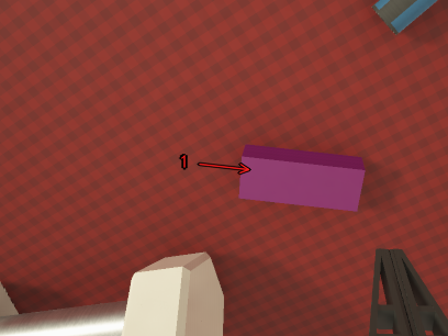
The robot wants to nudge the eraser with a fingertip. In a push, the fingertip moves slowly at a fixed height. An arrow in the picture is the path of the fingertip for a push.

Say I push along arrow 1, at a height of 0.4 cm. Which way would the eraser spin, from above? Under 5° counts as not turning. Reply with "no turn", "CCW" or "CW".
no turn
